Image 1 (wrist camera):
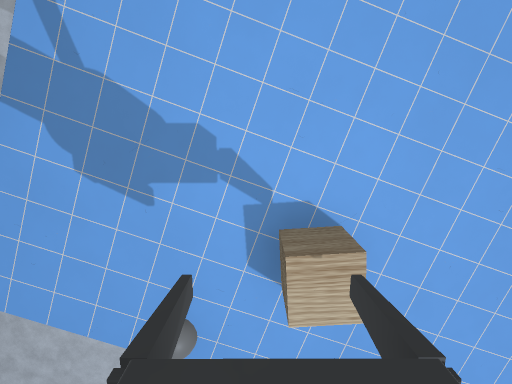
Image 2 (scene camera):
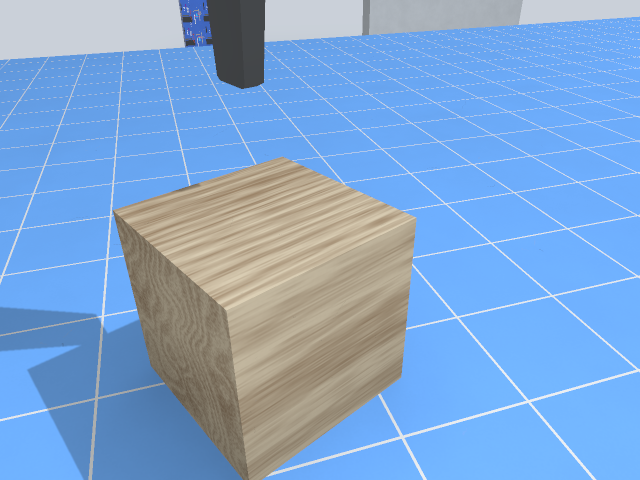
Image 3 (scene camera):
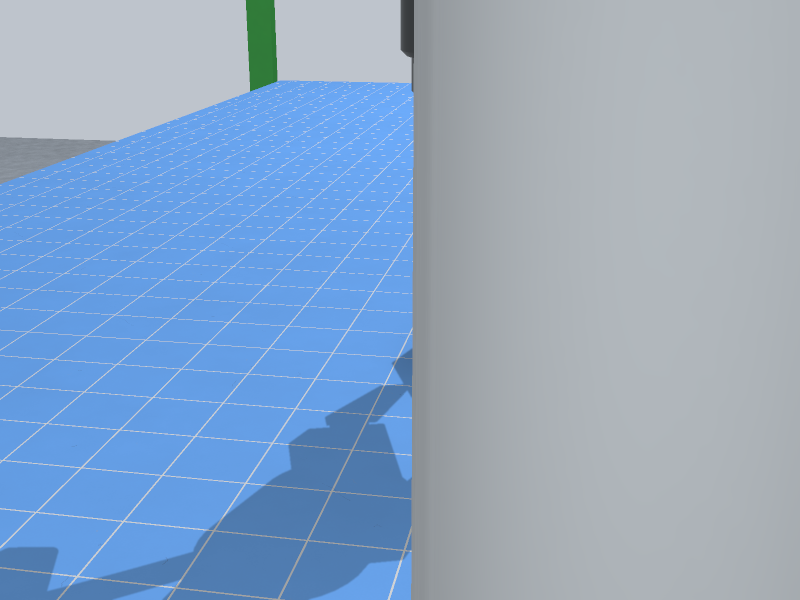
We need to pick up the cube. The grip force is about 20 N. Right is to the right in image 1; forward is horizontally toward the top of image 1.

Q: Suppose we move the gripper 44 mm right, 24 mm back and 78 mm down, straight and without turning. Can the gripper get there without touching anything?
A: No

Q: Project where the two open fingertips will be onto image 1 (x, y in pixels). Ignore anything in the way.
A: (260, 264) and (367, 263)

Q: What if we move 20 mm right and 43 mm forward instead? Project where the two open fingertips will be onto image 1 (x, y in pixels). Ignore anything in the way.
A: (221, 220) and (387, 220)

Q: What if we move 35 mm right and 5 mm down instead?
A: (248, 280) and (401, 280)
